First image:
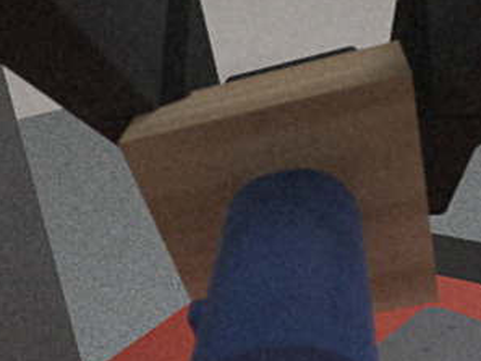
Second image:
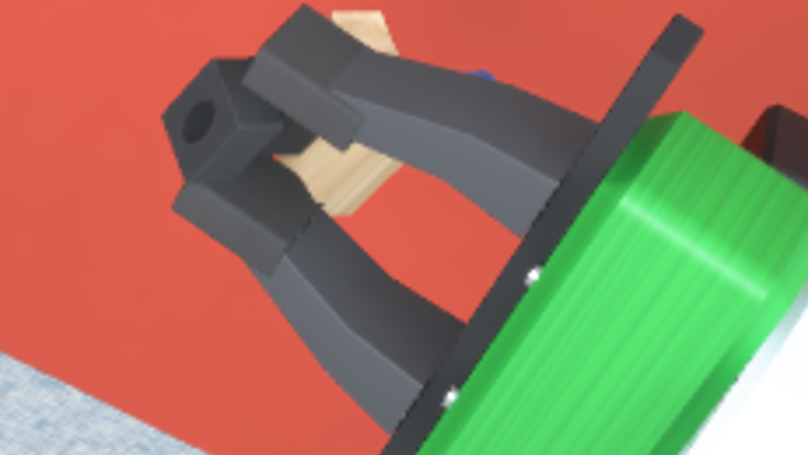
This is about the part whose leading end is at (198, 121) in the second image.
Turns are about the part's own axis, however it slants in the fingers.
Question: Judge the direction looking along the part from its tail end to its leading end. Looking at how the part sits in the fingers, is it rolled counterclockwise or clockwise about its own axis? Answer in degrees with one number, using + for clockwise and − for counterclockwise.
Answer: -13
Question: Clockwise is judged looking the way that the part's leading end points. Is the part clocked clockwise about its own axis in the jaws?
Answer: No
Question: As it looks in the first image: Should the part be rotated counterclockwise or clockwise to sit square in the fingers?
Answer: Clockwise
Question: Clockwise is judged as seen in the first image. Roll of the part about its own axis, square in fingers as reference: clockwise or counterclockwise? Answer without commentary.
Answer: Counterclockwise
